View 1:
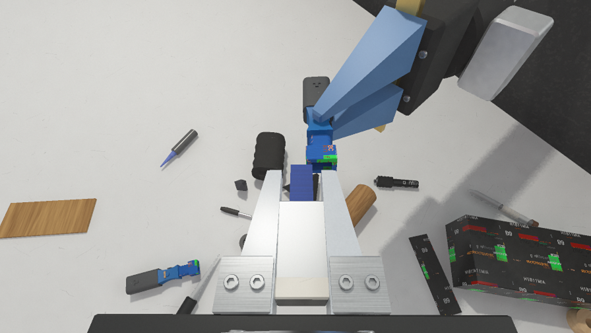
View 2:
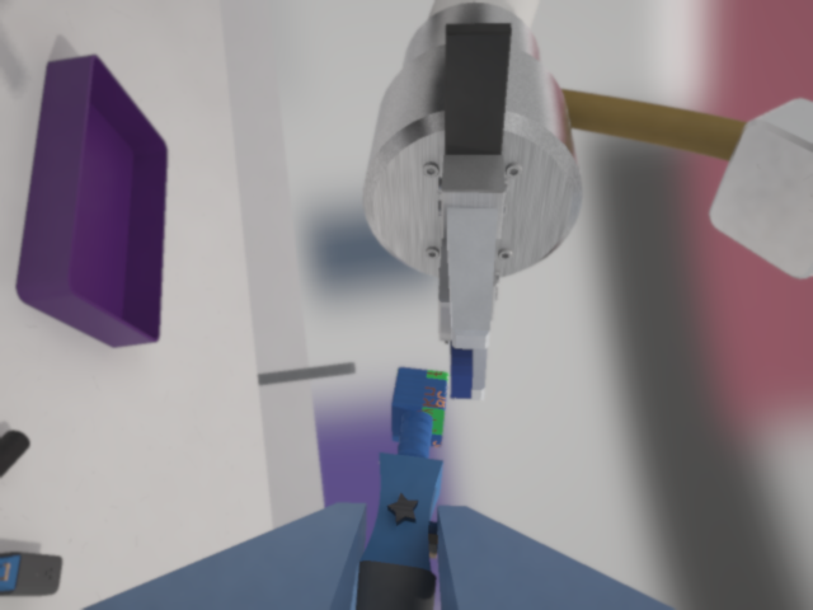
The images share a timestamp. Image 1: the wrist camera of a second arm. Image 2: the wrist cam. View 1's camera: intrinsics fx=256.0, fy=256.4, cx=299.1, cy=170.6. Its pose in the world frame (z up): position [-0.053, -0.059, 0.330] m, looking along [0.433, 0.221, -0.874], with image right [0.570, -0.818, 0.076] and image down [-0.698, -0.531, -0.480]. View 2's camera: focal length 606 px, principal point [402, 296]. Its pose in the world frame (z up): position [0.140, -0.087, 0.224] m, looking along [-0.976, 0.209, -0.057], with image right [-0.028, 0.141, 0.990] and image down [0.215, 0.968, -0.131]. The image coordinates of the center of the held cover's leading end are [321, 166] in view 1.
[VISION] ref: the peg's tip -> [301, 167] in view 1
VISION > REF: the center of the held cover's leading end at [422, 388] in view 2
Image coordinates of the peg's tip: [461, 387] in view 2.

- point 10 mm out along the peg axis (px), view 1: [301, 151]
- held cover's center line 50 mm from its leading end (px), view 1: [317, 106]
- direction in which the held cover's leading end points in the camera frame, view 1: [-0.01, 0.77, -0.64]
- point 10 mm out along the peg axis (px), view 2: [460, 423]
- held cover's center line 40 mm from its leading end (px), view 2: [396, 572]
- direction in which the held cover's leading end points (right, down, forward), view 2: [0.14, -0.73, 0.67]
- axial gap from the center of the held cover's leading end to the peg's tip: 8 mm
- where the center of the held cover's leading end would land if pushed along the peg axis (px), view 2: [424, 361]
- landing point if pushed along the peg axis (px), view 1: [322, 178]
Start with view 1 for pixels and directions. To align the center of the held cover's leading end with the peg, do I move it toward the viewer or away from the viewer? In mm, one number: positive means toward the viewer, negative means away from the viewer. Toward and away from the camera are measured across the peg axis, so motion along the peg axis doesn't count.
9
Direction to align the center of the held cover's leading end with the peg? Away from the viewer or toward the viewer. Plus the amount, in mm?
toward, 9 mm
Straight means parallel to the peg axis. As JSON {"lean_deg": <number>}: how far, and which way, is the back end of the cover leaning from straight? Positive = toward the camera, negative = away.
{"lean_deg": -3}
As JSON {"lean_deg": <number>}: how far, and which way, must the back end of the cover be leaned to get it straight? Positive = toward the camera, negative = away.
{"lean_deg": 3}
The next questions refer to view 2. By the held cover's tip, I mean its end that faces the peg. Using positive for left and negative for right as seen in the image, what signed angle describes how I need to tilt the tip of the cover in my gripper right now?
3°
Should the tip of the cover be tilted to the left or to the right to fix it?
The tip should be tilted to the left.
